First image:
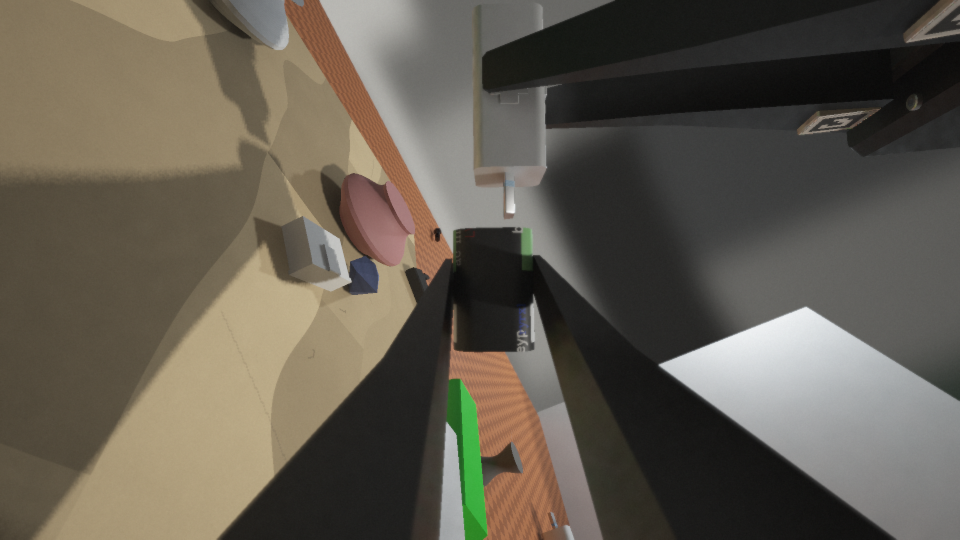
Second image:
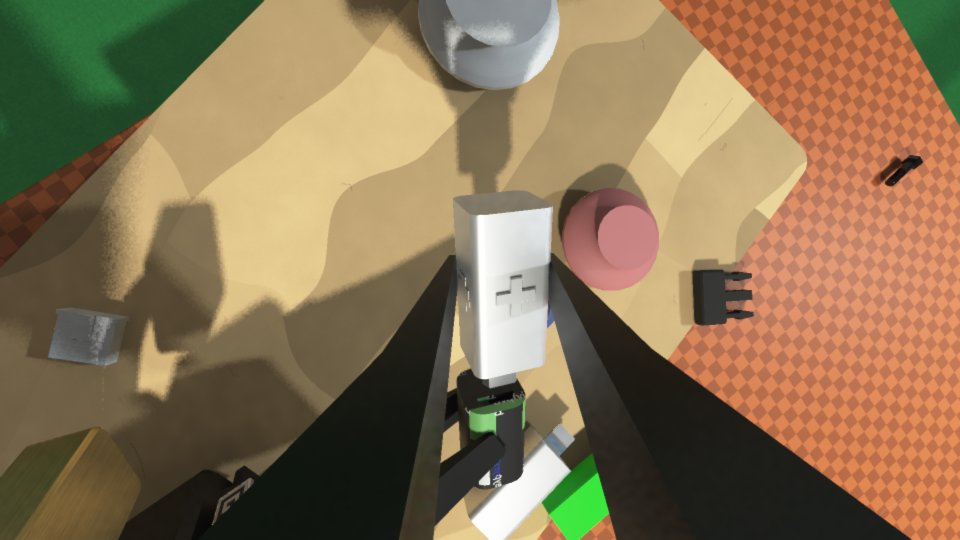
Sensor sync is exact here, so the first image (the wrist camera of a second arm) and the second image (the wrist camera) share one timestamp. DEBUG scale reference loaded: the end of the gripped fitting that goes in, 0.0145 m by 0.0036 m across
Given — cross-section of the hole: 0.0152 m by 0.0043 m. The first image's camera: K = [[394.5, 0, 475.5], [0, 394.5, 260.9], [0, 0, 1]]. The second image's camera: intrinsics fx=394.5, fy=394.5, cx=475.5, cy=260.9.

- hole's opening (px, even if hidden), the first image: x=511, y=232
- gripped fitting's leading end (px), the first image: x=509, y=215
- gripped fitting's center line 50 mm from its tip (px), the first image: x=507, y=85
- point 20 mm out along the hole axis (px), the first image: x=510, y=178
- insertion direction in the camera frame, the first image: [0.01, 1.00, -0.07]
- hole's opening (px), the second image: x=496, y=398
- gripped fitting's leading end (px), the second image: x=501, y=382
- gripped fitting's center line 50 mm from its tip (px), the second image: x=500, y=265
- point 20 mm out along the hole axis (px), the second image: x=496, y=356
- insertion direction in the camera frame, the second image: [0.03, 0.92, 0.39]
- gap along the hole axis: 6.6 mm
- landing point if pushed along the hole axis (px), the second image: x=501, y=395
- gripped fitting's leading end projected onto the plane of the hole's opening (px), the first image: x=509, y=233
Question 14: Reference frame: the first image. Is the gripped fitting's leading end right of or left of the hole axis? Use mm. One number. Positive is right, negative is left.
-0.8
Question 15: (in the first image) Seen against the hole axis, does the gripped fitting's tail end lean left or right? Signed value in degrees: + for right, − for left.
0
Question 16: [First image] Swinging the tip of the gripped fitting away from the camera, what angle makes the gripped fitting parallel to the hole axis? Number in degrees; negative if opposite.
0
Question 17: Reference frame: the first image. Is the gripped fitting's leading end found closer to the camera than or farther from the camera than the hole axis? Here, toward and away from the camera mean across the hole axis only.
farther
